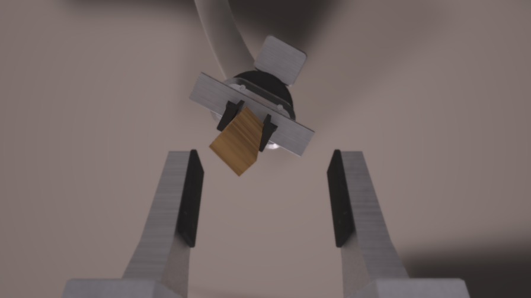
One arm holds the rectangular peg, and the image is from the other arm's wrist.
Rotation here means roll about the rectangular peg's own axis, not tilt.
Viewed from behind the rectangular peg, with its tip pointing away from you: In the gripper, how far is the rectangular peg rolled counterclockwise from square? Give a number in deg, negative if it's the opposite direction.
+19
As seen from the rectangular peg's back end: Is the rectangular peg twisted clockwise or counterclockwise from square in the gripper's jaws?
counterclockwise
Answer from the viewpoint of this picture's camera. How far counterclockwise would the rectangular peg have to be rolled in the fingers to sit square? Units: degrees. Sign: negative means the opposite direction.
+19
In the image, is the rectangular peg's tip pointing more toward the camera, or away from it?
toward
